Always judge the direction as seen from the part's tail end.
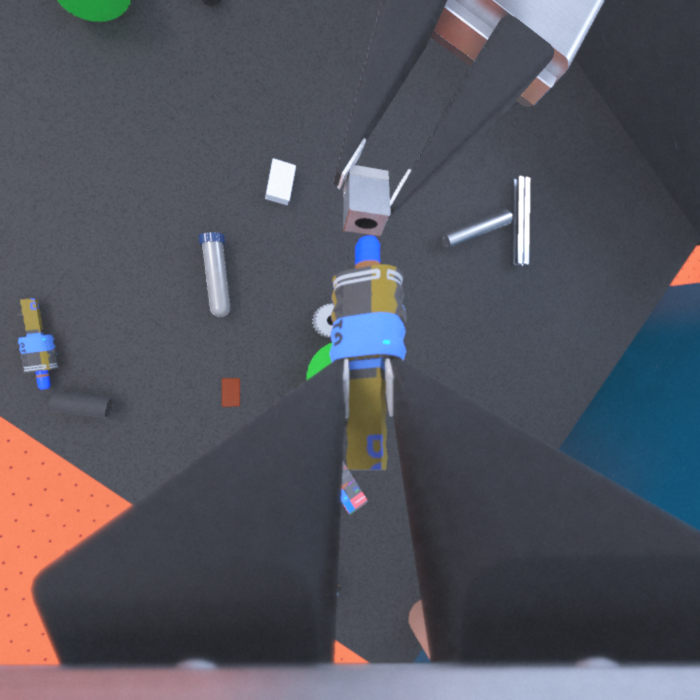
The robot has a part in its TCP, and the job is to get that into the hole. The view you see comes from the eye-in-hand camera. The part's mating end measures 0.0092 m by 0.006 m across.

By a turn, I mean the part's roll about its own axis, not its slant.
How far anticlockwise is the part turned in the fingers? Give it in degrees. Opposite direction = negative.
20

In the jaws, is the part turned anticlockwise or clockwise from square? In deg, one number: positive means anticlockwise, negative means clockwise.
20
